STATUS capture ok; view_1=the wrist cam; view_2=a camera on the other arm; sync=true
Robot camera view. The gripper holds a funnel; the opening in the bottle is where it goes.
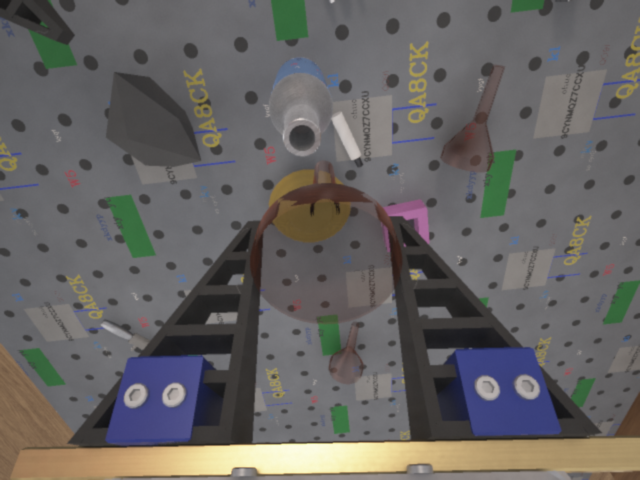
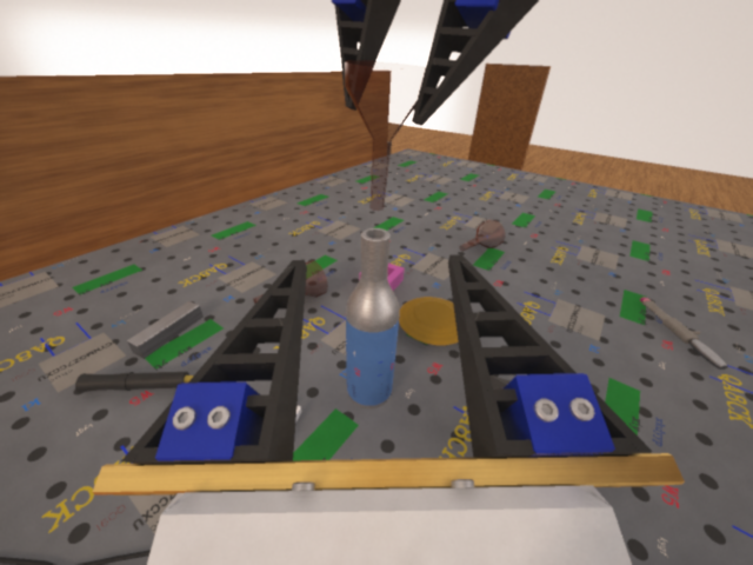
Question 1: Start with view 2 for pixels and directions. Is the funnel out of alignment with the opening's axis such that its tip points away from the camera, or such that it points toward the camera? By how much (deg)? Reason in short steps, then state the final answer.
If it were straight, the funnel would be seen about 68° from end-on
It's seen about 65° from end-on
Its tail end leans 68 - 65 = 3° toward the camera, so its tip points away from the camera
=> Away, 3°
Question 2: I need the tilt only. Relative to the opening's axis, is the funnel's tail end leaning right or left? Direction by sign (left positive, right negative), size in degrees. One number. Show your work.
Tip at [376, 208]
50 mm back along its center line: [383, 119]
If it were straight, that would be at [380, 118]
The difference has a component of 2.9 px right
At about 1.9 px/mm, that's 2.9 / 1.9 = 1.5 mm
Its tail end leans asin(1.5 / 50) = 2° that way, so its tip points left
=> -2
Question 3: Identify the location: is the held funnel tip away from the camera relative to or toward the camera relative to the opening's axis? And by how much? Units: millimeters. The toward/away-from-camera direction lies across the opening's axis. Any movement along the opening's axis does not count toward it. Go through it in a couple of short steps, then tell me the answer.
View 2: tip at [376, 208], opening at [375, 234]
View 1: tip at [324, 169], opening at [302, 138]
Let g be the gap along the axis, d the offset away from view 2's camera, and s the offset to the right in view 2
s ≈ 0.1 mm
In view 2 it looks 15.8 mm out along the axis: 0.9 g + 0.44 d = 15.8
In view 1 it looks 9.1 mm across the axis (right is positive): 0.64 d - 0.76 s = 9.1
Solving: g = 10.5 mm, d = 14.3 mm
=> Away, 14.3 mm
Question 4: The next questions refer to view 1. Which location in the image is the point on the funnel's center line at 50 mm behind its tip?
[325, 224]
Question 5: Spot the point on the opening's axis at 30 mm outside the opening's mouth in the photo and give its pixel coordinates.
[303, 161]
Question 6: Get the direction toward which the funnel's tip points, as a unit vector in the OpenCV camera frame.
[0.00, -0.52, 0.86]
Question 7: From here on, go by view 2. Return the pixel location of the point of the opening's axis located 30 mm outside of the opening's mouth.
[377, 184]
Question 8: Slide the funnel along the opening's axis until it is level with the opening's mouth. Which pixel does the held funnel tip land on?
[376, 224]
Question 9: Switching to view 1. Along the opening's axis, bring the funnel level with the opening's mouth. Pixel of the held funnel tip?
[322, 161]
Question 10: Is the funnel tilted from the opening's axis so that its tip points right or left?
Right
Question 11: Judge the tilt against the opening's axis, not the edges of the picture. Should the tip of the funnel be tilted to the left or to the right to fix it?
The tip should be tilted to the left.
